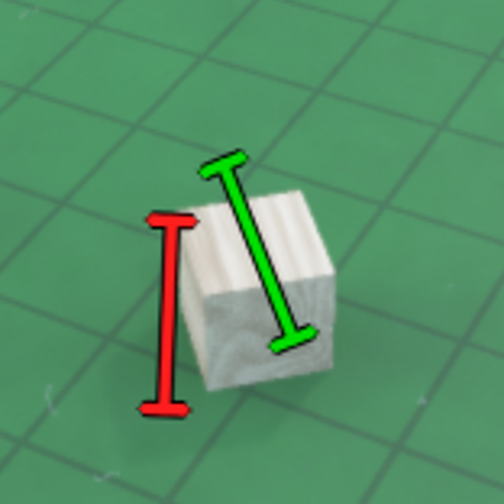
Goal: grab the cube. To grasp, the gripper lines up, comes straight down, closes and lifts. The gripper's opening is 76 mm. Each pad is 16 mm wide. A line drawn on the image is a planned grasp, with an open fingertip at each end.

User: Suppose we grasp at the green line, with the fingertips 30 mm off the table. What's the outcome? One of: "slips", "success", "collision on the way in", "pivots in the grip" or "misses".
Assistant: success
